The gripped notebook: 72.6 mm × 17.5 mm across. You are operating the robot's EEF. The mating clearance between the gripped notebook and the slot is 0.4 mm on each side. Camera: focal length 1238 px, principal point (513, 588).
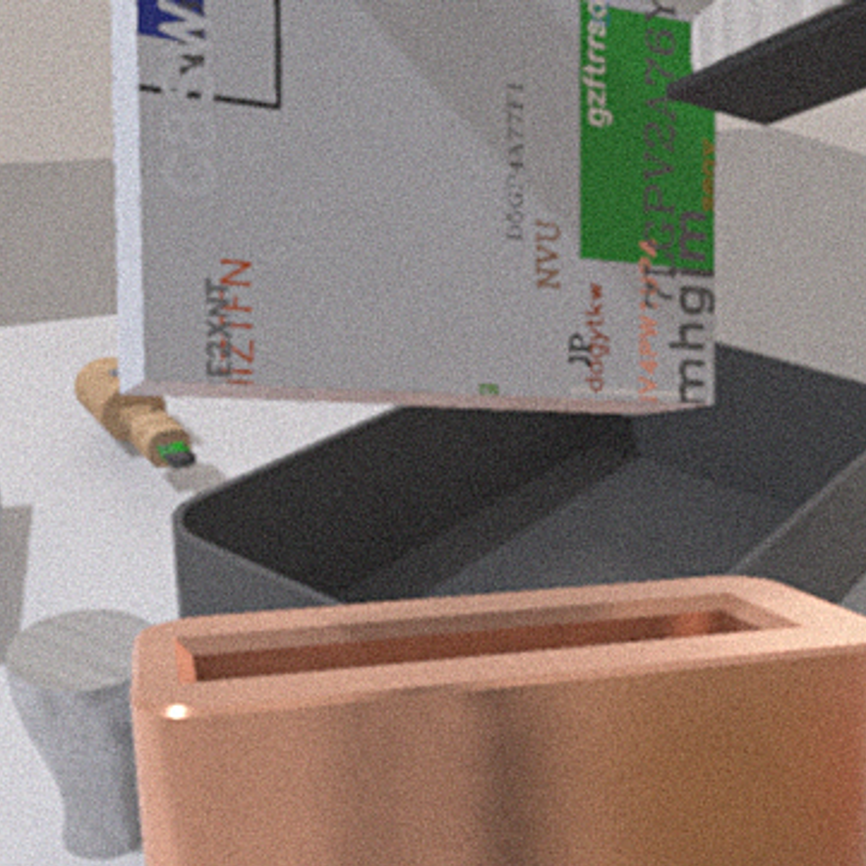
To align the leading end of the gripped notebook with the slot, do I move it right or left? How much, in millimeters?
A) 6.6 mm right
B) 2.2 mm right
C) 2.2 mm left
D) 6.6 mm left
A
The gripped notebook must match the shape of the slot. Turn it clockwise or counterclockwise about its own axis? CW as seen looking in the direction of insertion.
clockwise
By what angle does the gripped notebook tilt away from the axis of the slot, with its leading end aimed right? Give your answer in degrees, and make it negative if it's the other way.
-1
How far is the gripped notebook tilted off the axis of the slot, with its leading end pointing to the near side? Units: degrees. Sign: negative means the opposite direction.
8
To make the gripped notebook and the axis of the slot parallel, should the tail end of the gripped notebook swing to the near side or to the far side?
near side
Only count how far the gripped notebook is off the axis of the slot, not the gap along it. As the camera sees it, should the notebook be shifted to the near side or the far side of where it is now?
the near side
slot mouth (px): (490, 632)
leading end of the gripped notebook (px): (431, 399)
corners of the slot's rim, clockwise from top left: (190, 640), (722, 596), (784, 624), (196, 678)
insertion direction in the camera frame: [0.02, 0.98, 0.21]
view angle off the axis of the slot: 76°
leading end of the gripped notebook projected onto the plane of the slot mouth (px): (438, 627)
